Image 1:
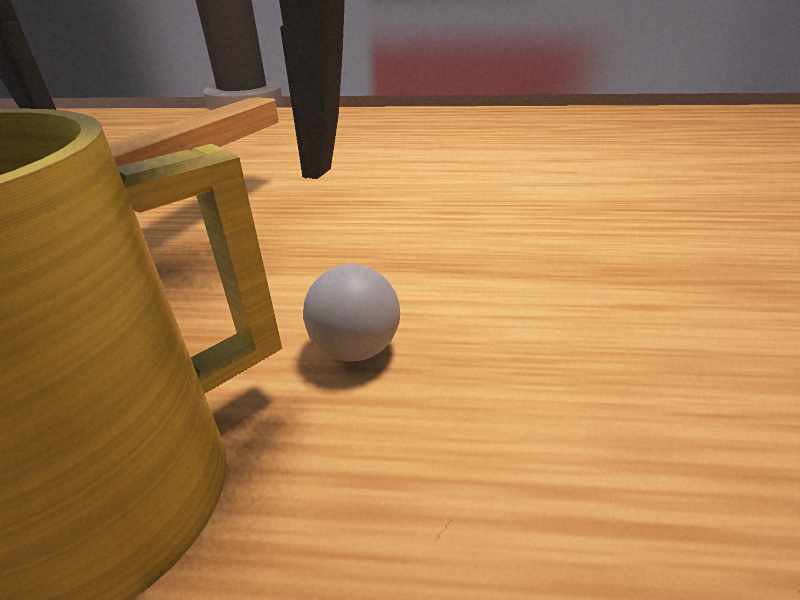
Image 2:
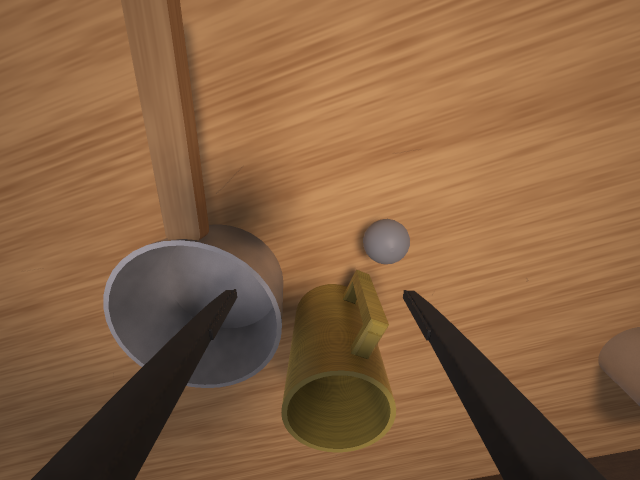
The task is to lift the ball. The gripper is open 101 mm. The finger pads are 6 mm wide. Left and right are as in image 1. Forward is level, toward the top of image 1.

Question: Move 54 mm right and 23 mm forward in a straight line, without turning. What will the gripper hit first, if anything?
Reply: Nothing
